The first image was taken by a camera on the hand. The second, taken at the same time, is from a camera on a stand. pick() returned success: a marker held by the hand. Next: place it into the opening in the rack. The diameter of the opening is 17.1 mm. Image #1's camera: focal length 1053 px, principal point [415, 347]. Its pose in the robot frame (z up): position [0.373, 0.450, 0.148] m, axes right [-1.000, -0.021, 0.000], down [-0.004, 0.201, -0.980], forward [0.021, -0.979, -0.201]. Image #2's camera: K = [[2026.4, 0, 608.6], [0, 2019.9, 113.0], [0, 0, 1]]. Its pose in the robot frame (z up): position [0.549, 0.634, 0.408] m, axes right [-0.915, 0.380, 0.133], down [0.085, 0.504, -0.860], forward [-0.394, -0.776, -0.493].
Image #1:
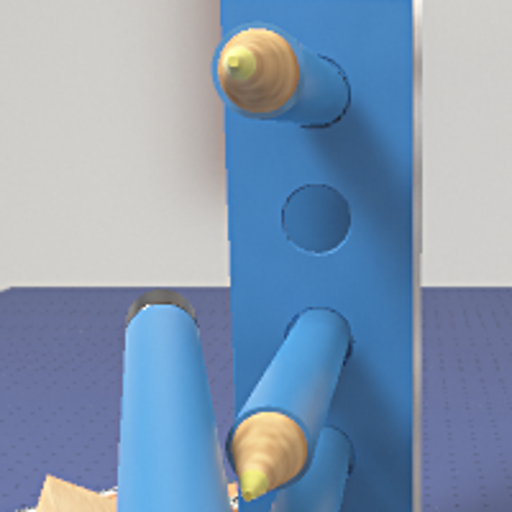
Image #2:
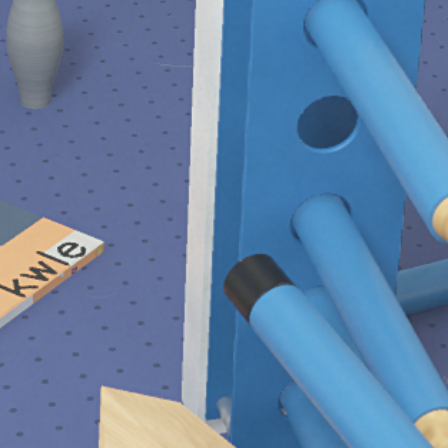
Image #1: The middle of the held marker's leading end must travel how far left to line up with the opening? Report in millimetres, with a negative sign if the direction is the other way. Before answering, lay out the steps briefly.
Leading end at [161, 321], opening at [316, 219]
Gap along the axis ≈ 37.2 mm
Pushed straight in, it lands at [196, 295]
Its miss has a component of 123.1 px left
Scale that way ≈ 3.93 px/mm
Offset = 123.1 / 3.93 = 31.3 mm
Final answer: -31.3
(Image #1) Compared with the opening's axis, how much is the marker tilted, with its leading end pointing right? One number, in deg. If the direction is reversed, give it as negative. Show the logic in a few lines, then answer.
Leading end at [161, 321]
50 mm back along its center line: [166, 393]
If it were straight, that would be at [94, 371]
The difference has a component of 68.4 px right
At about 5.68 px/mm, that's 68.4 / 5.68 = 12.0 mm
Its back end leans asin(12.0 / 50) = 14° that way, so its leading end points left
Final answer: -14
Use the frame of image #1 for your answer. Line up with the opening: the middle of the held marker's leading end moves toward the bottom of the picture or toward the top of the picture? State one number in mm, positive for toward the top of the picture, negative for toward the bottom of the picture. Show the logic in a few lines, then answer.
Leading end at [161, 321], opening at [316, 219]
Gap along the axis ≈ 37.2 mm
Pushed straight in, it lands at [196, 295]
Its miss has a component of 75.6 px toward the bottom of the picture
Scale that way ≈ 3.92 px/mm
Offset = 75.6 / 3.92 = 19.3 mm
Final answer: 19.3
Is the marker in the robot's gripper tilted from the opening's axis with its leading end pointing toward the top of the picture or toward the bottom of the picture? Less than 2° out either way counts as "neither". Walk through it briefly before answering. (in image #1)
Leading end at [161, 321]
50 mm back along its center line: [166, 393]
If it were straight, that would be at [94, 371]
The difference has a component of 24.4 px toward the bottom of the picture
At about 5.53 px/mm, that's 24.4 / 5.53 = 4.4 mm
Its back end leans asin(4.4 / 50) = 5° that way, so its leading end points toward the top of the picture
Final answer: Up
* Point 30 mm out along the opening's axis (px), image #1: [304, 230]
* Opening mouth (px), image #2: [328, 124]
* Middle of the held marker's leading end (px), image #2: [248, 275]
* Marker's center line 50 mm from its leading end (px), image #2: [350, 397]
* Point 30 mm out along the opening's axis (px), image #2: [363, 183]
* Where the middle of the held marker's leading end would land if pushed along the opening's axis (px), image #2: [211, 197]
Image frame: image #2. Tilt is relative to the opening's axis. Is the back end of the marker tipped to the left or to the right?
right
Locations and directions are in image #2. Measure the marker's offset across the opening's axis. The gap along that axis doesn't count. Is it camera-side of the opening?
No.
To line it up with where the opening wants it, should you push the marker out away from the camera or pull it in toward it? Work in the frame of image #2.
Pull in
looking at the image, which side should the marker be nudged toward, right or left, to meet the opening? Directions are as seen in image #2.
right
